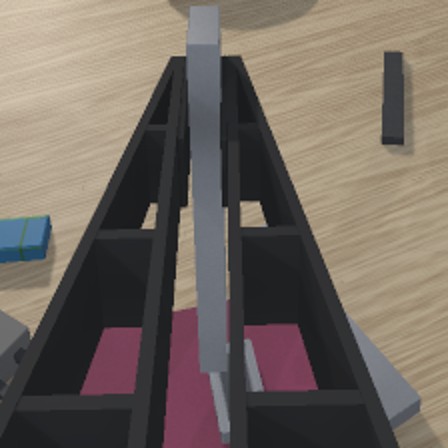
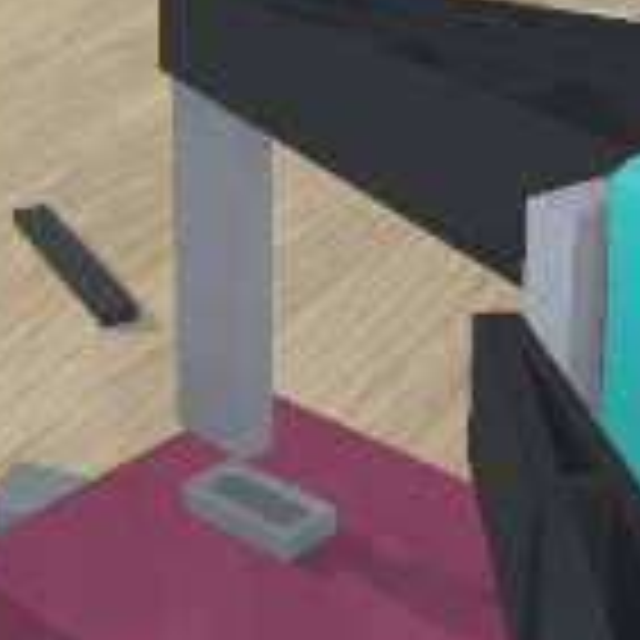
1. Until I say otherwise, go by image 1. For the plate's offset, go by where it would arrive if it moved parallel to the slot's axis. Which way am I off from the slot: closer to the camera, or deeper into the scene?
Deeper into the scene.

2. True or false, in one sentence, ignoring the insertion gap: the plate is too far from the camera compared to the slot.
True, it is too far from the camera.

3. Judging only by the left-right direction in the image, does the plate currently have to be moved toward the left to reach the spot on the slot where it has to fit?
No

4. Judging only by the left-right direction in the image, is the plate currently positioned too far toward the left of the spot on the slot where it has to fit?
Yes

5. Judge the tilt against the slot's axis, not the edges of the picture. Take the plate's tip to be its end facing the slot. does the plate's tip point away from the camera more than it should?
no

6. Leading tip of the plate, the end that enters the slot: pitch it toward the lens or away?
Away

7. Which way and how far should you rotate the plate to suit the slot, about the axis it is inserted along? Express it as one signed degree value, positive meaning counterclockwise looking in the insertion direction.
+11°

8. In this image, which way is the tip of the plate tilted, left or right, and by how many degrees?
Left, 3 degrees

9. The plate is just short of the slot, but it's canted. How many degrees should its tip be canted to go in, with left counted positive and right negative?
-3°
